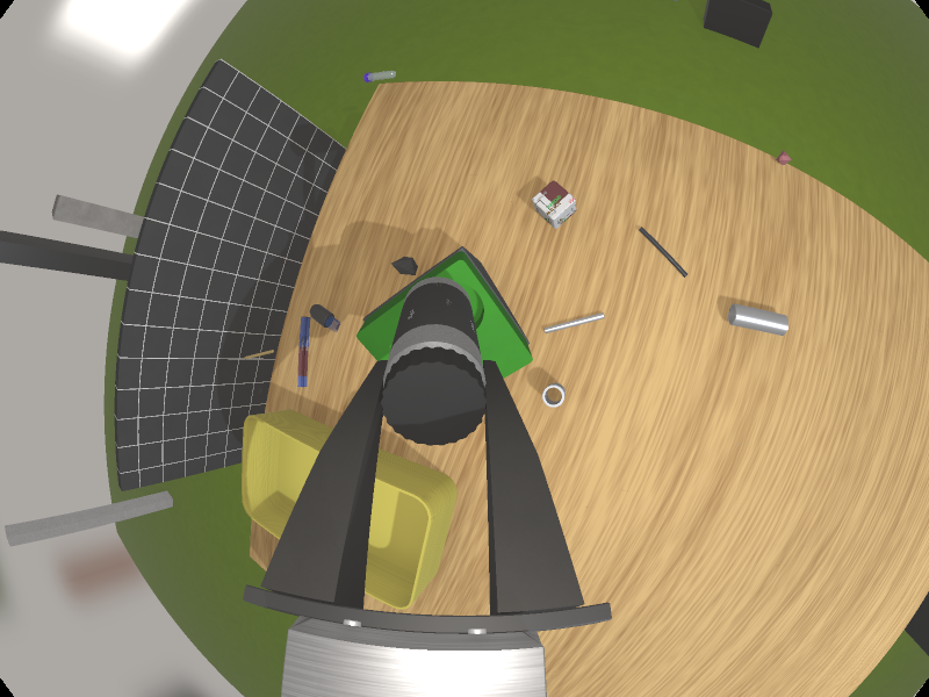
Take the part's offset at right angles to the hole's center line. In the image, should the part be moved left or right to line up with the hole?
Right
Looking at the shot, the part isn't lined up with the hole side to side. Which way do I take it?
Right
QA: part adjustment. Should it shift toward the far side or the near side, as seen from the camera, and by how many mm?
Far side, 13.0 mm
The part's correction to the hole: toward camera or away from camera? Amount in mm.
Away from camera, 13.0 mm.
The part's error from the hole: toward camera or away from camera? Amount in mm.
Toward camera, 13.0 mm.
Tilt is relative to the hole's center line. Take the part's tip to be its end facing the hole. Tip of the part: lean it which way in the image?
Right
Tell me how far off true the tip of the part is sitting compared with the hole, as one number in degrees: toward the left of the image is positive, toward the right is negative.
3°
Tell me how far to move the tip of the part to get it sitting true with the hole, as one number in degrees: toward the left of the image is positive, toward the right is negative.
-3°
